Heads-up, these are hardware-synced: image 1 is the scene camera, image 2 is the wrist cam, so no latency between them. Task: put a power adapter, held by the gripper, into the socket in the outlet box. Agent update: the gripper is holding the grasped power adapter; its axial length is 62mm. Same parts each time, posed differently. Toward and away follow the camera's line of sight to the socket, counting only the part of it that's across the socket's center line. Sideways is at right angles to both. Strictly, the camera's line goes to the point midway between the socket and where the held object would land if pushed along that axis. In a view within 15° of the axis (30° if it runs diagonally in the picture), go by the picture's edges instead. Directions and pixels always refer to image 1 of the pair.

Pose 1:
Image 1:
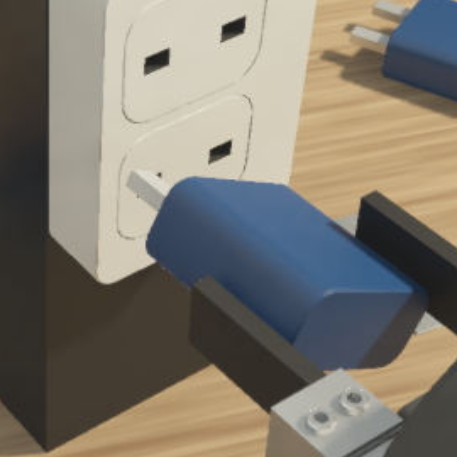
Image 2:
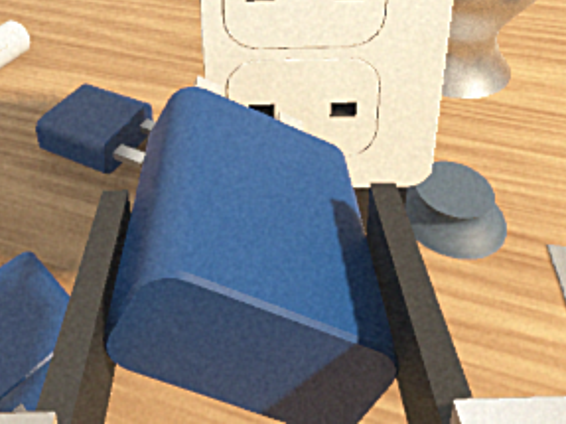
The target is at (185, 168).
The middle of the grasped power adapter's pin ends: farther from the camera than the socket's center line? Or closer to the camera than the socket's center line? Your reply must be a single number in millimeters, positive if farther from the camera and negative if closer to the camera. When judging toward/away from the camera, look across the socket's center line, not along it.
-18.5
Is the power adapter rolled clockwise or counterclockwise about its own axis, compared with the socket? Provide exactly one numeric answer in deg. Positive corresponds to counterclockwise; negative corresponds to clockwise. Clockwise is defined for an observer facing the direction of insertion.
-28.7
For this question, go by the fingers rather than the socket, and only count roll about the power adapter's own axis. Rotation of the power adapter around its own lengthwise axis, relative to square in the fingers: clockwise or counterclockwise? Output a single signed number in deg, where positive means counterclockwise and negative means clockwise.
-28.7
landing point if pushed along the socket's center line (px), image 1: (138, 152)
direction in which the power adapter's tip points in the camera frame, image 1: [-0.57, -0.56, 0.60]
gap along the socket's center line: 12.1 mm

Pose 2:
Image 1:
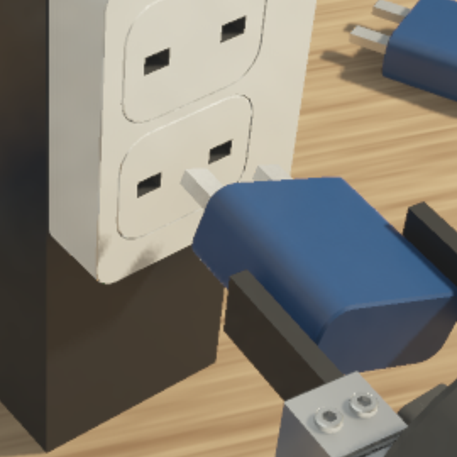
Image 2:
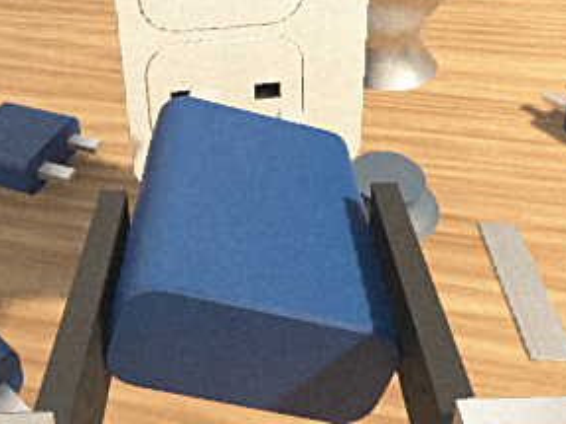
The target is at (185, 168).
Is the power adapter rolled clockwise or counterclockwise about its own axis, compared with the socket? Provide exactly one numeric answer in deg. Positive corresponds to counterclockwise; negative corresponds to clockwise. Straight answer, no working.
-18.1
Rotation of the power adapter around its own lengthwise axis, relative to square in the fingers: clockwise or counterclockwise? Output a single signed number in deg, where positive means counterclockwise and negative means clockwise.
-18.1
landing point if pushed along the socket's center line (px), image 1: (199, 148)
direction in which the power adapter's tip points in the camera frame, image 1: [-0.47, -0.63, 0.62]
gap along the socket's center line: 11.0 mm

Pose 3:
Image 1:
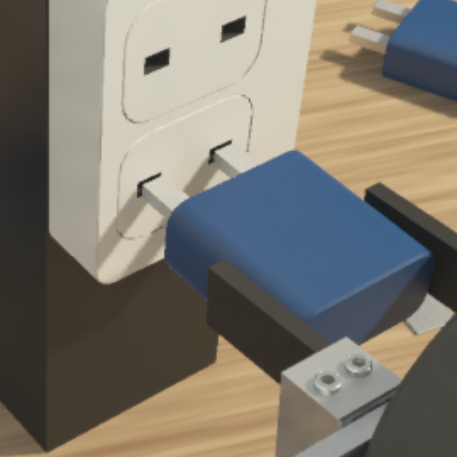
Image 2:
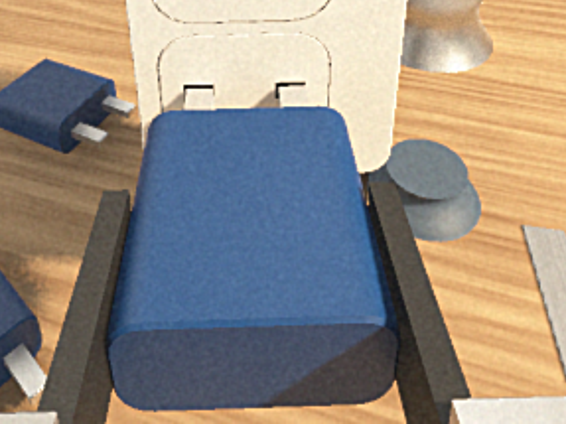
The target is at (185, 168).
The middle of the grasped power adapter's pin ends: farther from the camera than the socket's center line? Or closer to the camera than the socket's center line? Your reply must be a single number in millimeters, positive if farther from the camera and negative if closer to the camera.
+0.2
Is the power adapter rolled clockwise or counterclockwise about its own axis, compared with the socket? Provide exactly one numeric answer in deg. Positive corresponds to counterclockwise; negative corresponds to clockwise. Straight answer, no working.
0.0
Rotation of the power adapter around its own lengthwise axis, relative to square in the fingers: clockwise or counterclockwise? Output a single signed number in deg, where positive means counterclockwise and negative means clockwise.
0.0
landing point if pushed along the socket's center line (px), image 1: (186, 167)
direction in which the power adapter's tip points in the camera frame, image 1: [-0.57, -0.58, 0.58]
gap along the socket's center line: 0.5 mm

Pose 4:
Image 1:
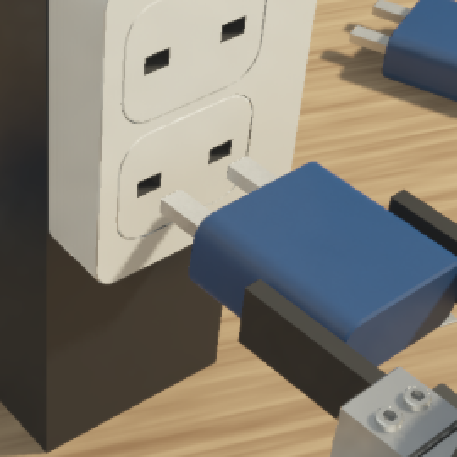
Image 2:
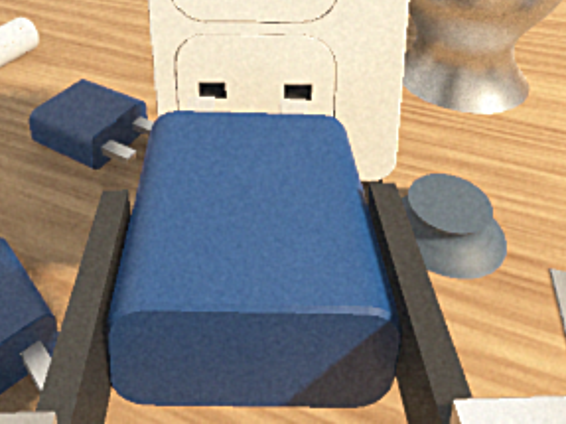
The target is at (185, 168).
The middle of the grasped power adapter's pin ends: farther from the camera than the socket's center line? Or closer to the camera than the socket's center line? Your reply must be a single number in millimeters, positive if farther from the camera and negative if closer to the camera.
-2.3
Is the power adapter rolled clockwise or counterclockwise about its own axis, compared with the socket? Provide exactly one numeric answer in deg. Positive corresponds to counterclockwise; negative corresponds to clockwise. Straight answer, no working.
-3.7
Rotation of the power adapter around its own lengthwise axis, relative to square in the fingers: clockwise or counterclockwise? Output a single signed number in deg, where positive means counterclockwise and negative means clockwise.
-3.7
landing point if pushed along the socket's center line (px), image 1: (181, 164)
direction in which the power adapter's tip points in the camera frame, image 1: [-0.64, -0.55, 0.54]
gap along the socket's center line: 8.2 mm

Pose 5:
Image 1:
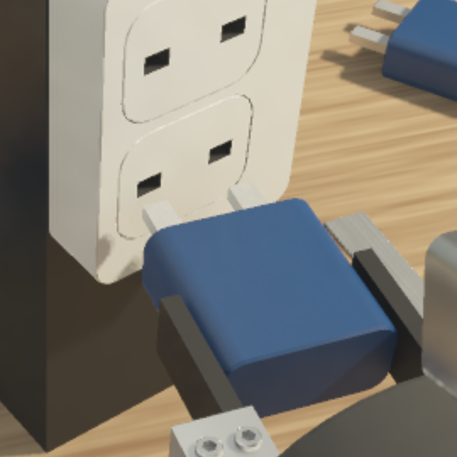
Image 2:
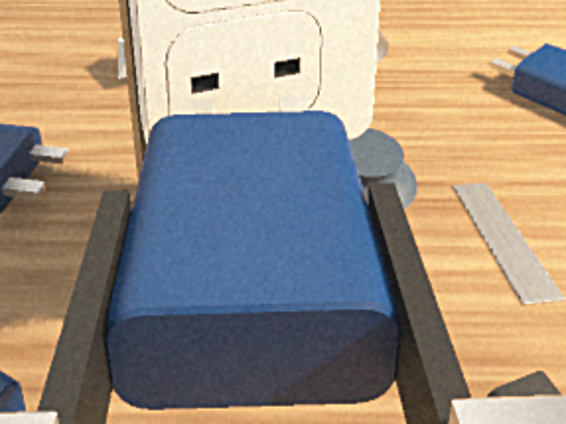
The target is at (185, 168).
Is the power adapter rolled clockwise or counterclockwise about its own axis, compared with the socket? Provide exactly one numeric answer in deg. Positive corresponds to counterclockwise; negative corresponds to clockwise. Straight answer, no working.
0.0
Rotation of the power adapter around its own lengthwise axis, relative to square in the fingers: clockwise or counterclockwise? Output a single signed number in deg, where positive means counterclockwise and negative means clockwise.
0.0
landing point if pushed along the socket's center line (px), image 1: (176, 180)
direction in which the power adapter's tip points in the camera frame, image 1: [-0.32, -0.67, 0.67]
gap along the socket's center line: 8.0 mm

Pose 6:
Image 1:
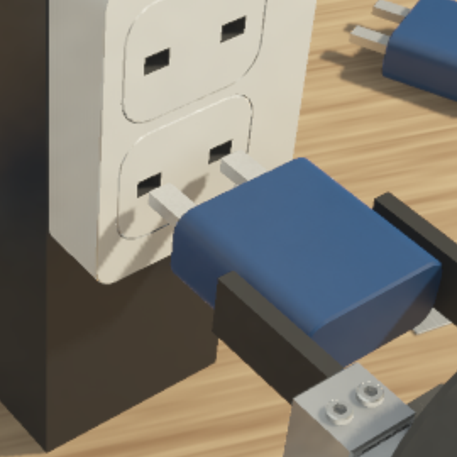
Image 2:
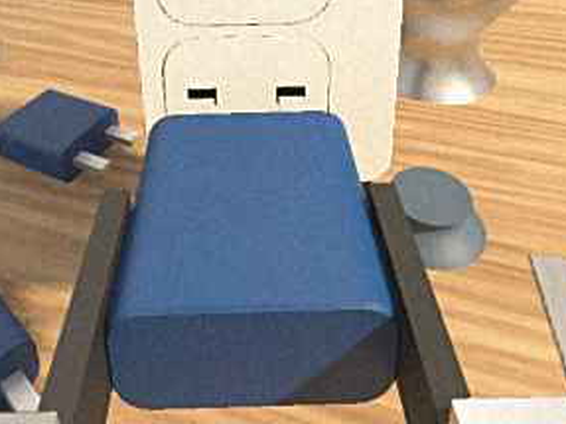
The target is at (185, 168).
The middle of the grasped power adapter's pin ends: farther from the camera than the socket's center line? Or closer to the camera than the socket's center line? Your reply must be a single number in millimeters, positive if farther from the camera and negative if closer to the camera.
0.0
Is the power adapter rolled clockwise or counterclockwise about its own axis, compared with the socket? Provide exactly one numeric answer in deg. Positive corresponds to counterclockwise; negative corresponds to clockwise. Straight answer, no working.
0.0
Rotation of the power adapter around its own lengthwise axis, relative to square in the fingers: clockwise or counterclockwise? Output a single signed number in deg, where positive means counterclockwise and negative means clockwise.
0.0
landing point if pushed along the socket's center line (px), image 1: (185, 168)
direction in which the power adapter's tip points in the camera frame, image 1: [-0.57, -0.59, 0.57]
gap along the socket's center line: 3.4 mm
